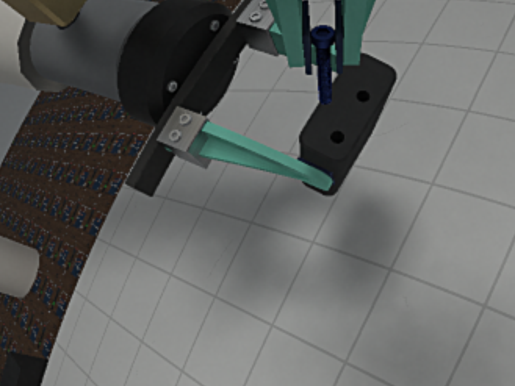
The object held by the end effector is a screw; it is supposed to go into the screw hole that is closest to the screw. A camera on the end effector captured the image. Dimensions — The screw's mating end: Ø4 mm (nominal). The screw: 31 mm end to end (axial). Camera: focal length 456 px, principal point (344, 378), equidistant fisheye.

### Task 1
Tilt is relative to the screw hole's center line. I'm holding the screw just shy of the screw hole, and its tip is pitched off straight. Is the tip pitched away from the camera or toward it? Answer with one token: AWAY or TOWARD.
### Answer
TOWARD

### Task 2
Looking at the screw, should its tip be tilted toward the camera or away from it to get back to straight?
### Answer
away

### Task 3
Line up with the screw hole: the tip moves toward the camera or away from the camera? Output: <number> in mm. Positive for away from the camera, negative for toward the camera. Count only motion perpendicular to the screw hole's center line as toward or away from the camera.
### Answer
-1.7

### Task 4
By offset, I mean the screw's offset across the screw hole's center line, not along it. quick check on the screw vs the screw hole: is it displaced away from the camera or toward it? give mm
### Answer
away from the camera, 1.7 mm
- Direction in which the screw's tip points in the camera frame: [-0.01, 0.00, 1.00]
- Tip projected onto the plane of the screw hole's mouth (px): (322, 130)
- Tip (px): (325, 99)
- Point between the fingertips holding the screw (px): (323, 56)

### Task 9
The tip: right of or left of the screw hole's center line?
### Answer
Left

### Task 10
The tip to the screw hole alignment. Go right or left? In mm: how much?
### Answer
Right, 5.8 mm

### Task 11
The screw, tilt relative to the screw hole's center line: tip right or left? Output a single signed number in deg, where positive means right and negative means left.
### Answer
5
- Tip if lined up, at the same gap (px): (343, 107)
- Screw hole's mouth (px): (337, 137)
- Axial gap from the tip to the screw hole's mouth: 29.2 mm
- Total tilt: 12 deg
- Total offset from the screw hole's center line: 6.0 mm
